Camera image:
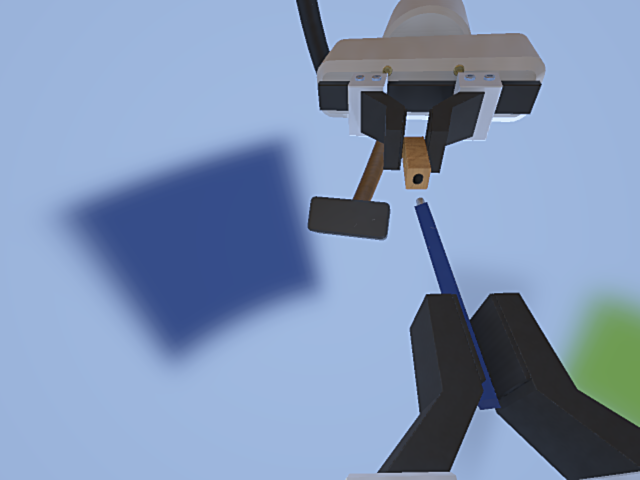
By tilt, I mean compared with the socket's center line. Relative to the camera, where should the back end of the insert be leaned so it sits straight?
Toward the camera
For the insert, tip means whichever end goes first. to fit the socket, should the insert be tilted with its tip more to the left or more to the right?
right
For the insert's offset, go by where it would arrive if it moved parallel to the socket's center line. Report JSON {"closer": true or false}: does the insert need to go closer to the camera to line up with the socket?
{"closer": true}
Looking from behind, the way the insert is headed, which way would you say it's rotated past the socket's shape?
Counterclockwise.
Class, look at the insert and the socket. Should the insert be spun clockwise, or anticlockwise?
clockwise
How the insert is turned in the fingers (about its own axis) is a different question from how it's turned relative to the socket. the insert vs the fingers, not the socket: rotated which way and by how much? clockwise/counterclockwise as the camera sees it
counterclockwise, 28°
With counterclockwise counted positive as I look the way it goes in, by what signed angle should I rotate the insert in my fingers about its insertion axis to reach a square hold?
-28°
